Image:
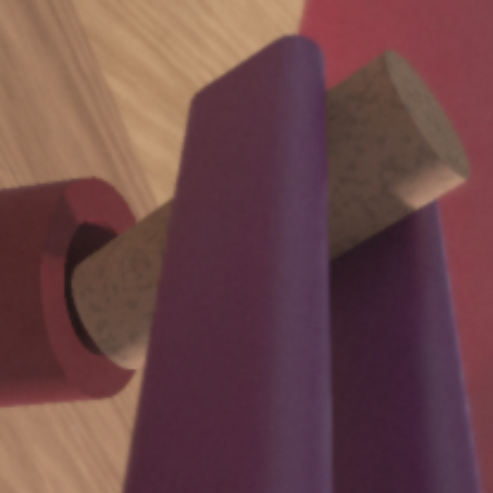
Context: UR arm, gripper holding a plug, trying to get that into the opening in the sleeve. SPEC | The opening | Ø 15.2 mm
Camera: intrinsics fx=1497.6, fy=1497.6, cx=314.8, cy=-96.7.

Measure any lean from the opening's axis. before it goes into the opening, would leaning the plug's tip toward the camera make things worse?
yes
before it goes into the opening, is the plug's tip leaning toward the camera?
yes
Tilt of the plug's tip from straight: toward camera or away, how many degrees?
Toward, 2°
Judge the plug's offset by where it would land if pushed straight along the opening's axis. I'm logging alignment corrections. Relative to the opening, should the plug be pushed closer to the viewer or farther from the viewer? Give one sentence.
It should be pushed farther from the viewer.
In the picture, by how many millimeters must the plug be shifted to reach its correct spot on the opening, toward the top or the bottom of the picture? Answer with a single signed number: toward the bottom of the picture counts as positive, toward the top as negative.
-3.3 mm
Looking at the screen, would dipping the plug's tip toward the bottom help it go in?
No
